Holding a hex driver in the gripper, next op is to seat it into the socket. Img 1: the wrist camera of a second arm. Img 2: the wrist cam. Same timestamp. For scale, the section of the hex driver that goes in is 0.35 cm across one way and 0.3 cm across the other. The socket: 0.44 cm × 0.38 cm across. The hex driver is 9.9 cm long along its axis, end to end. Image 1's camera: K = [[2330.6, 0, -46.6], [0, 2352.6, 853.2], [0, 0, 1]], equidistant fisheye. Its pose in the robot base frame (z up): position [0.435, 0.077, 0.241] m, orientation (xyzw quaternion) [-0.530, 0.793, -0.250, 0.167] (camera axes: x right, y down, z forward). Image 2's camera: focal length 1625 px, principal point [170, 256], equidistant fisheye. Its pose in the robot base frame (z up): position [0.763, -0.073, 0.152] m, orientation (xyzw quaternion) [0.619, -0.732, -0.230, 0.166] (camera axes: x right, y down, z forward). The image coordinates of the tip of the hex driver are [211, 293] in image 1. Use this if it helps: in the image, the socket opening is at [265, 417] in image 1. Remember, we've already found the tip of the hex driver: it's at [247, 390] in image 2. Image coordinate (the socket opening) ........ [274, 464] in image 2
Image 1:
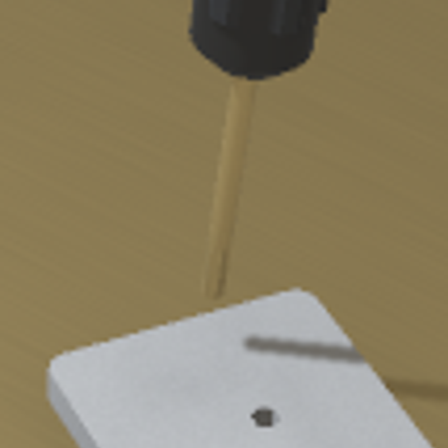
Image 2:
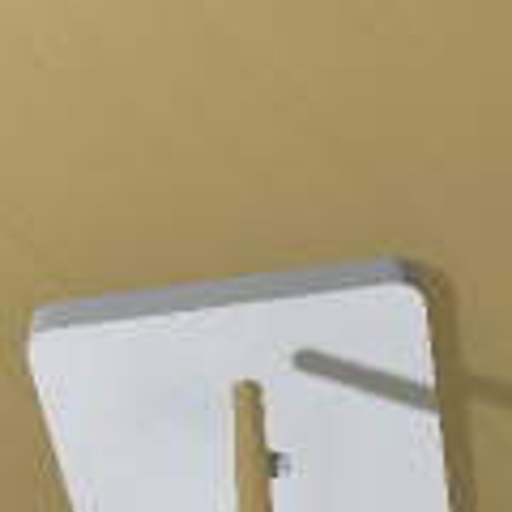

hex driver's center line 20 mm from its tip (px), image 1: [228, 187]
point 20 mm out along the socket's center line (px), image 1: [279, 314]
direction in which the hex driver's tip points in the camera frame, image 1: [-0.04, 0.58, 0.82]
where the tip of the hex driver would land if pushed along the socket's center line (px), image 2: [247, 341]
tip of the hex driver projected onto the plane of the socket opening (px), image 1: [206, 338]
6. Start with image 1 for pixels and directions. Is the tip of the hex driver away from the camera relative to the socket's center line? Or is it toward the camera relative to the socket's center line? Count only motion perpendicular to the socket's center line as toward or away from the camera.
away
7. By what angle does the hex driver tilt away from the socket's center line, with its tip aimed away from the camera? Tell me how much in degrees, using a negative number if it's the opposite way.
-1
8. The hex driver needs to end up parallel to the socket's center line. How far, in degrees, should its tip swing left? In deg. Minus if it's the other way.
-2
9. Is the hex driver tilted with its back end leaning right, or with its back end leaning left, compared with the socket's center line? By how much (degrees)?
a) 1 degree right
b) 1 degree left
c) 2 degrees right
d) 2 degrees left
c
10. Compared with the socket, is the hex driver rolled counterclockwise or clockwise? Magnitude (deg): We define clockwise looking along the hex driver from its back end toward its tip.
Can't tell exactly from this view: somewhere between 44 degrees clockwise and 2 degrees clockwise. I'd look again from closer, or from another side.
